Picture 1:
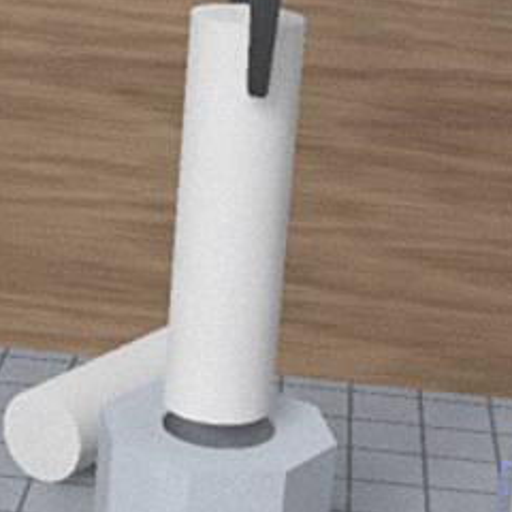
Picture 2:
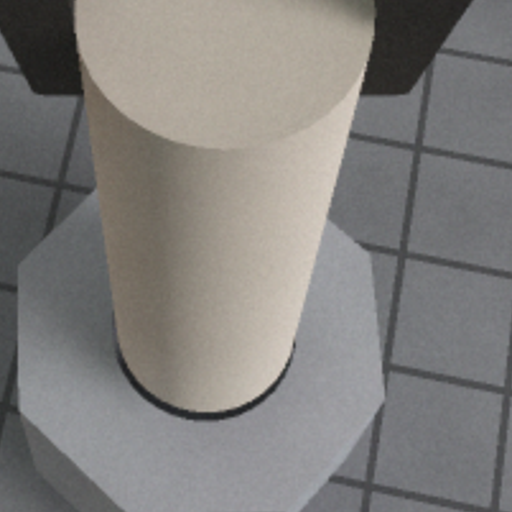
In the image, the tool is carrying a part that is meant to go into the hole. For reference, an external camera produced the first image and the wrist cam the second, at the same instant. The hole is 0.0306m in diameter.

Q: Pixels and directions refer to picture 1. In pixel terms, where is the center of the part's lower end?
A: (216, 406)
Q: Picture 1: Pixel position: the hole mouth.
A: (218, 425)
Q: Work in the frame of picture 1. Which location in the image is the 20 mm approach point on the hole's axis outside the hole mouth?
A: (225, 355)
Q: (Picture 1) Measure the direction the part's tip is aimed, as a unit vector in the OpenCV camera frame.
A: [-0.08, 0.95, 0.29]
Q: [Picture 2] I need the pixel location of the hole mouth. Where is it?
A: (203, 329)
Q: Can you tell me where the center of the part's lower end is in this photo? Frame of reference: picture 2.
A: (205, 326)
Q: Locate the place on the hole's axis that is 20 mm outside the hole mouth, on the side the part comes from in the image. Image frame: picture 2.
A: (210, 292)
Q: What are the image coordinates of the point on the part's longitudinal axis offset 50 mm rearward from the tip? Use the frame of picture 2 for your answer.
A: (211, 216)
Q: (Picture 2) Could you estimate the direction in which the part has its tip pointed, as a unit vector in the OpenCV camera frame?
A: [0.05, 0.39, 0.92]
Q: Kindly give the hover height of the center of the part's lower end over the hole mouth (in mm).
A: 5.3 mm
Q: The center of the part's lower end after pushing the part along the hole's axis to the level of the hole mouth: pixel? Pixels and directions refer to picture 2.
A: (203, 335)
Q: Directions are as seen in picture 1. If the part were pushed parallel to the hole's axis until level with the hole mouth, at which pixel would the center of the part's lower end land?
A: (215, 425)
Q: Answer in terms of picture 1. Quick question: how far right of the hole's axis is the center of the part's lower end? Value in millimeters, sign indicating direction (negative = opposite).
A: -0.9
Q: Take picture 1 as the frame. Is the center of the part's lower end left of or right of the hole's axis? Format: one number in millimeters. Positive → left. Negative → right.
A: 0.9
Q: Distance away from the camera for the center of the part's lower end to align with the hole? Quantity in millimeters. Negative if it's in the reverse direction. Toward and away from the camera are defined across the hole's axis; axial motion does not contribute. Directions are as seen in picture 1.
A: 0.2
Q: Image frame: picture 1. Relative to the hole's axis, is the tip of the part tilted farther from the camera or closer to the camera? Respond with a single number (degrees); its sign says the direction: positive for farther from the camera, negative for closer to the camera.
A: -2
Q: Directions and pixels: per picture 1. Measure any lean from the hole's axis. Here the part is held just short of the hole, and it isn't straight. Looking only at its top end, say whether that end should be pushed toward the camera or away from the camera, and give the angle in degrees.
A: Toward the camera, 2°
